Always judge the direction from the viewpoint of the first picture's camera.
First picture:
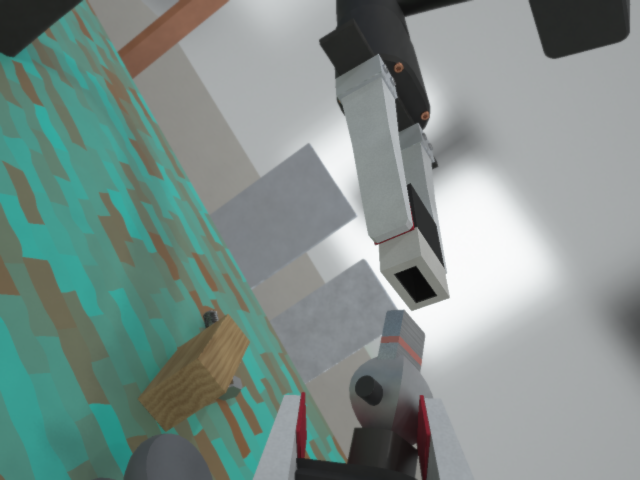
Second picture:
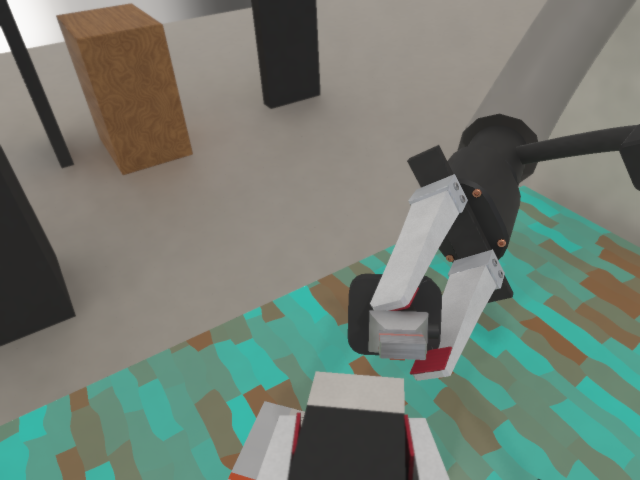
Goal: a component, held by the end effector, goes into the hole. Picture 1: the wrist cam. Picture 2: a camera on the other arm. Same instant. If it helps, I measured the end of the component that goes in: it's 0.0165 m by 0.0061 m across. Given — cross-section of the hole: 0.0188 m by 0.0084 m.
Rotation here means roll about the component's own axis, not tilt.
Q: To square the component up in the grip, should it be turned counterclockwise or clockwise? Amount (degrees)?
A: 31 degrees clockwise
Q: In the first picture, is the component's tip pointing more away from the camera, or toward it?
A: away
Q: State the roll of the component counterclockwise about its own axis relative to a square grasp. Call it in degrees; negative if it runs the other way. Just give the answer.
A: +31
